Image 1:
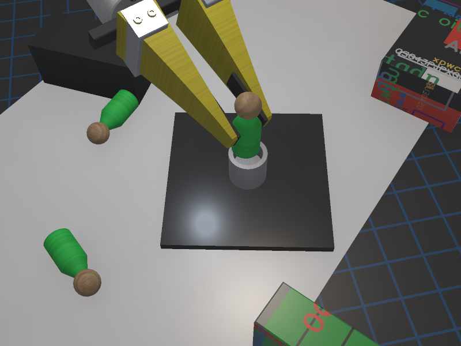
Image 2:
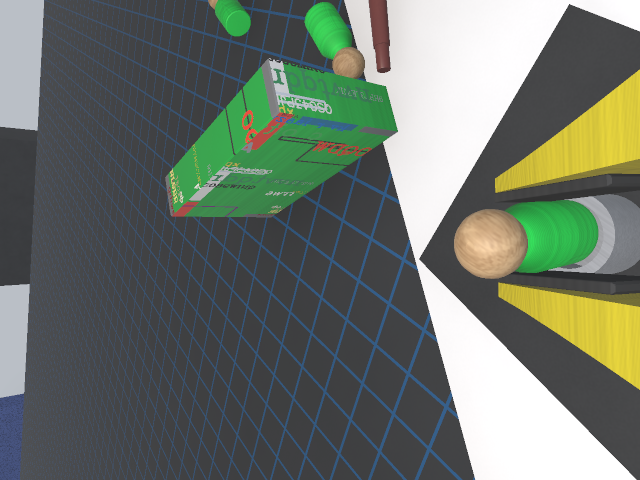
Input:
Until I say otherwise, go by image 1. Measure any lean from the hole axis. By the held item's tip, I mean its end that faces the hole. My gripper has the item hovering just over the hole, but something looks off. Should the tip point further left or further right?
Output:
Further right.
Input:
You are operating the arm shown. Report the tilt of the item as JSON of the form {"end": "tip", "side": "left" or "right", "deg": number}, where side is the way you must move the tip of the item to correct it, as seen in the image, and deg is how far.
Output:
{"end": "tip", "side": "right", "deg": 1.8}
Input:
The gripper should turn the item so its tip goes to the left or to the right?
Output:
So the tip goes to the right.
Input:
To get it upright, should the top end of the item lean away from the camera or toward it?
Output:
toward
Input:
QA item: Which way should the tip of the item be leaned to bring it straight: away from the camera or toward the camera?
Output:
The tip should be leaned 3.5° away from the camera.
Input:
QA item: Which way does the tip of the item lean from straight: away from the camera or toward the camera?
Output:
The tip leans 3.5° toward the camera.
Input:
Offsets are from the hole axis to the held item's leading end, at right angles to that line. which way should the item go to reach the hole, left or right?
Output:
right
